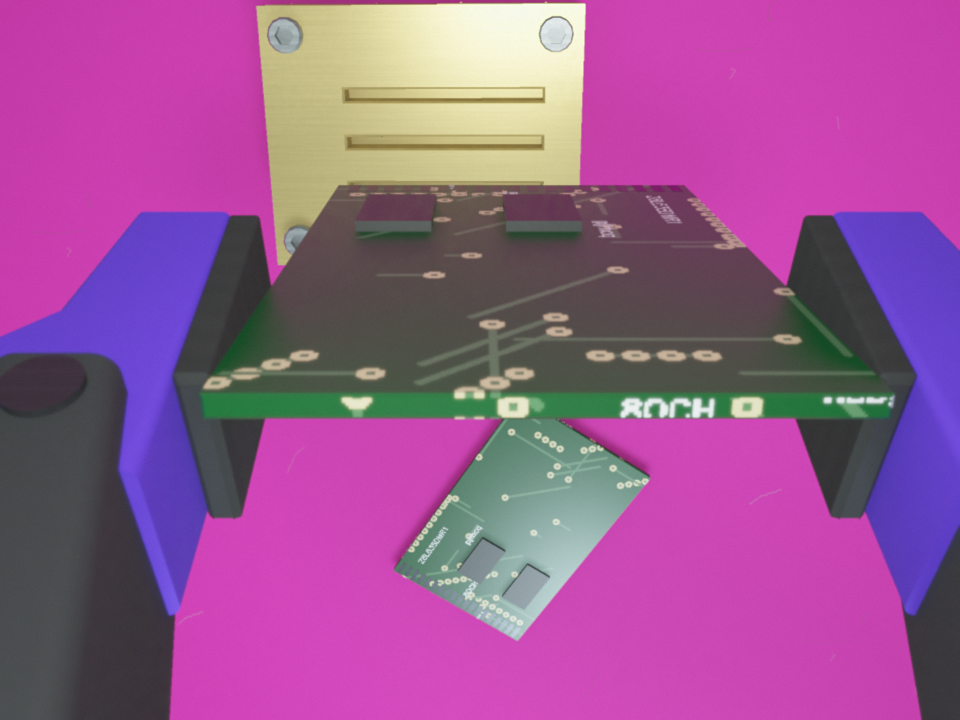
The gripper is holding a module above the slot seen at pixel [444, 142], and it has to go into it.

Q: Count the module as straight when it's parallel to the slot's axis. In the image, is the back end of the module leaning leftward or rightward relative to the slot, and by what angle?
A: Rightward, 2°
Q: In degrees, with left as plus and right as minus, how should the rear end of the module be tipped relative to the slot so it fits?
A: +2°
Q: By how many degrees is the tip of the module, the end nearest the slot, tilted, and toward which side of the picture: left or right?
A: 2° to the left
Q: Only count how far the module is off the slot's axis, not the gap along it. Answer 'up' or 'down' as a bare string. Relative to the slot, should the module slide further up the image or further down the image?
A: down
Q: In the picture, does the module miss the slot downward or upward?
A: It misses upward in the picture.
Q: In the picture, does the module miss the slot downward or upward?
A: It misses upward in the picture.
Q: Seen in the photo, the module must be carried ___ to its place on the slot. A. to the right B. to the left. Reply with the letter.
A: B
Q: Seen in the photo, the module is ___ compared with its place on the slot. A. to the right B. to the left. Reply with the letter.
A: A
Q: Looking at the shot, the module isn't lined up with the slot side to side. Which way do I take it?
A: Left
